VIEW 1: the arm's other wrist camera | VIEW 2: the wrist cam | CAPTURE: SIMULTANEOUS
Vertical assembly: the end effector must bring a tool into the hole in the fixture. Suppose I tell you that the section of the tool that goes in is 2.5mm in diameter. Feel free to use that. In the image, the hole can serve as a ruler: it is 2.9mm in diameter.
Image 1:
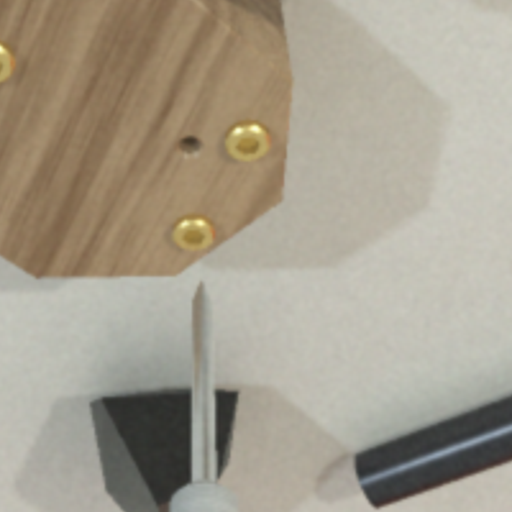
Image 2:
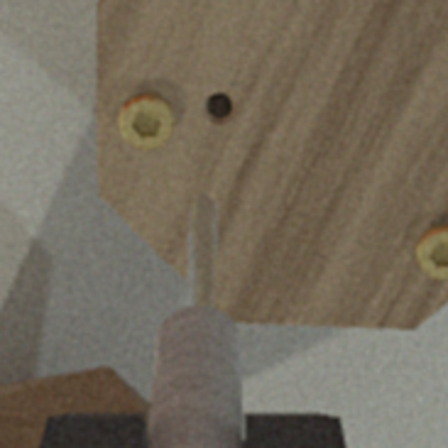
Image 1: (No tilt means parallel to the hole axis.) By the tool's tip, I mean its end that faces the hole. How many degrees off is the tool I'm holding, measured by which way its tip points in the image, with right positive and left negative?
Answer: 2°

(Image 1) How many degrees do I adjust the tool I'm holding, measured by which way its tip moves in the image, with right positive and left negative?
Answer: -2°

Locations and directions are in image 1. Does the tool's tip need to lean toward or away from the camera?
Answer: It needs to lean toward the camera.

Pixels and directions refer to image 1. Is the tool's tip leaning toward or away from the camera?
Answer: It's leaning away from the camera.
